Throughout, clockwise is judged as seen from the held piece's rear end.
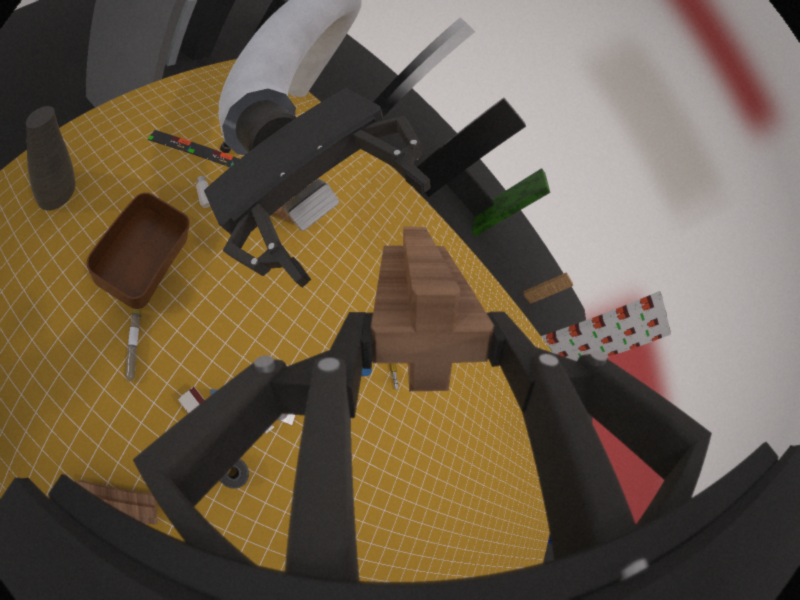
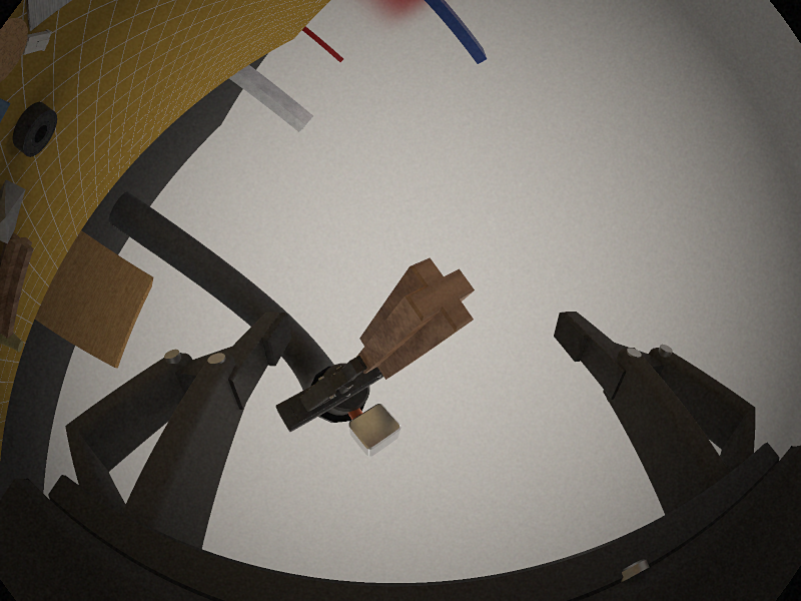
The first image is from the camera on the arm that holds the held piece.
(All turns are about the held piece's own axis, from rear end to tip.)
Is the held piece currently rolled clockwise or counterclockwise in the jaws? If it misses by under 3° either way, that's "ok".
ok
